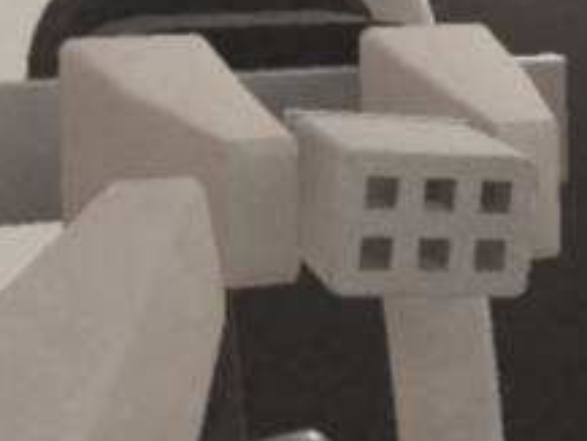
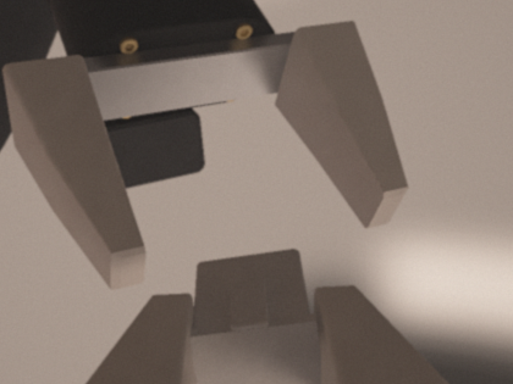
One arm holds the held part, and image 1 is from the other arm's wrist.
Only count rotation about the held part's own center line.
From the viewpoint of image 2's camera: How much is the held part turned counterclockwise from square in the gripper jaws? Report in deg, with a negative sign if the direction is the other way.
6
